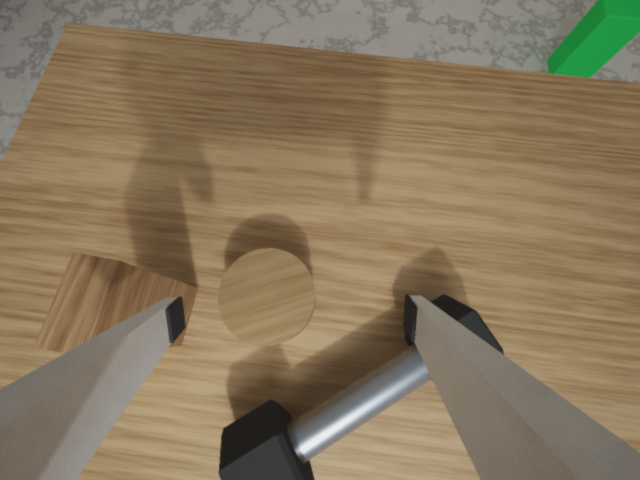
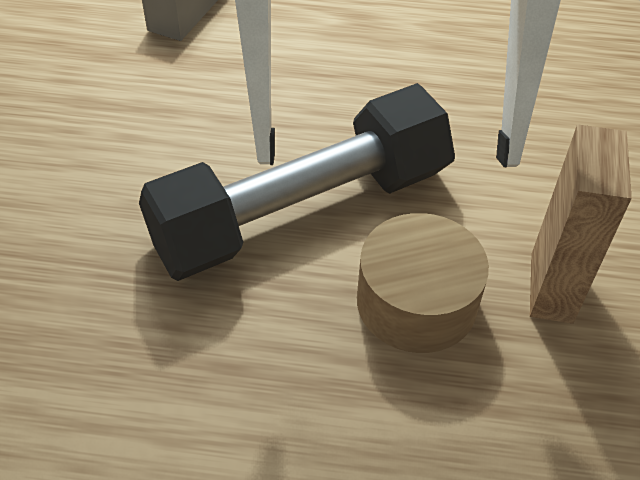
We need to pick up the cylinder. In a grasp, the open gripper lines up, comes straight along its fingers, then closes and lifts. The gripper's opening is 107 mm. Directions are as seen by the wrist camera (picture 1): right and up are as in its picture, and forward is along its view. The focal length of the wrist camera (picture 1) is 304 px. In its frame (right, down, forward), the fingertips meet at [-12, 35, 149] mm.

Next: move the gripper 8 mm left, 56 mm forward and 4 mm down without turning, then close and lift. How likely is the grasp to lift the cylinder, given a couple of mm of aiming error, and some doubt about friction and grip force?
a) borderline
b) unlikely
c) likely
a

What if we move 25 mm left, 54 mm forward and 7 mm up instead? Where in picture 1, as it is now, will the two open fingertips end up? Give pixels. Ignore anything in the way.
[182, 281] and [343, 280]

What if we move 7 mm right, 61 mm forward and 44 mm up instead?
[234, 226] and [389, 225]

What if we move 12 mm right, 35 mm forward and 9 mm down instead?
[230, 313] and [407, 312]

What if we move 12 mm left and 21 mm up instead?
[159, 268] and [379, 267]

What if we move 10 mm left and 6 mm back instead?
[158, 314] and [386, 313]

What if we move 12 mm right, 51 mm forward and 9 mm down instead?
[237, 307] and [400, 306]

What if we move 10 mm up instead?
[184, 291] and [403, 289]

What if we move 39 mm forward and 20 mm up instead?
[212, 264] and [386, 263]
